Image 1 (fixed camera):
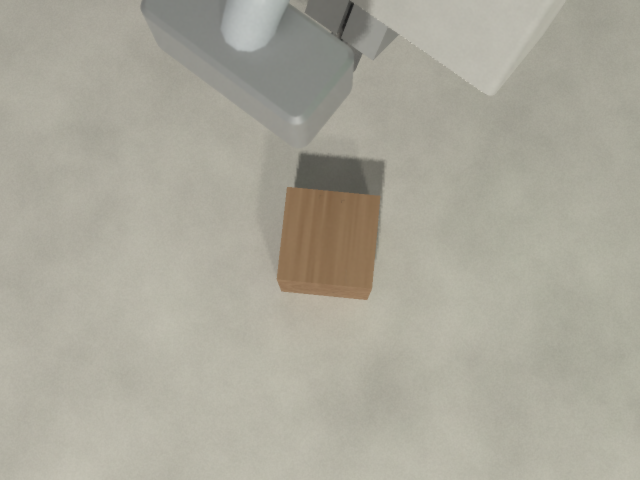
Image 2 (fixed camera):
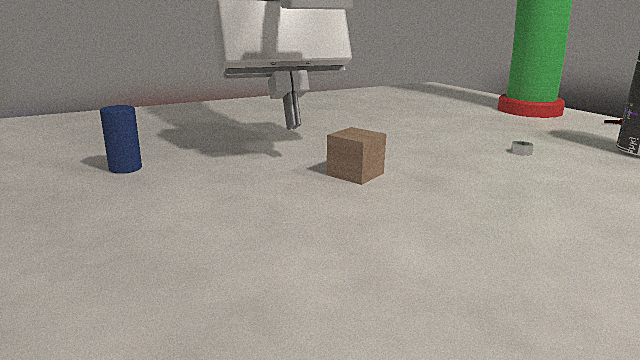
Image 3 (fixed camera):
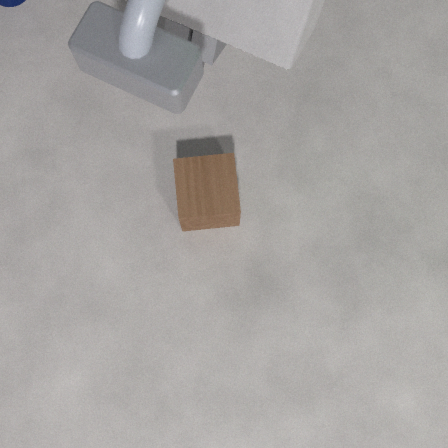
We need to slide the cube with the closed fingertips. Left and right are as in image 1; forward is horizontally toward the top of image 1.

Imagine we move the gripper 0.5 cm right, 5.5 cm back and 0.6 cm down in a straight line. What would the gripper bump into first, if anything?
The cube
